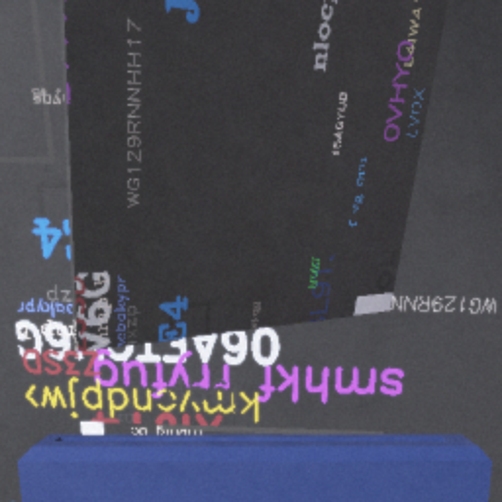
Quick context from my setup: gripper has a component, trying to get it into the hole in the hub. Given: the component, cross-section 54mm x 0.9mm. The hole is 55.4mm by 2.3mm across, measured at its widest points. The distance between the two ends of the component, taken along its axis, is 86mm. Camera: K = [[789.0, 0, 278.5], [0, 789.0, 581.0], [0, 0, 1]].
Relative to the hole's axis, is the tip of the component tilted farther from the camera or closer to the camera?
farther

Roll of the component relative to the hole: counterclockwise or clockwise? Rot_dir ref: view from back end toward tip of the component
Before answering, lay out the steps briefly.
Across its tip, its midline runs from (86, 350) to (381, 311)
Matched to the hole, that would run from (70, 309) to (428, 347)
So it's rolled about 37° counterclockwise
Final answer: counterclockwise

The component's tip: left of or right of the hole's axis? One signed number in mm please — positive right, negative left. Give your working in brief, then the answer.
Tip at (252, 328), hole at (251, 438)
Gap along the axis ≈ 15.2 mm
Pushed straight in, it lands at (252, 435)
Its miss has a component of 1.2 px right
Scale that way ≈ 6.77 px/mm
Offset = 1.2 / 6.77 = 0.2 mm
Final answer: 0.2

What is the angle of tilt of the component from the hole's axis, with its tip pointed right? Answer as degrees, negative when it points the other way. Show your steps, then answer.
Tip at (252, 328)
30 mm back along its center line: (274, 81)
If it were straight, that would be at (250, 85)
The difference has a component of 23.2 px right
At about 8.0 px/mm, that's 23.2 / 8.0 = 2.9 mm
Its back end leans asin(2.9 / 30) = 6° that way, so its tip points left
Final answer: -6

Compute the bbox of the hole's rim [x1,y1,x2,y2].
[59, 437, 441, 440]

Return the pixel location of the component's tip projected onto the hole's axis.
(250, 329)
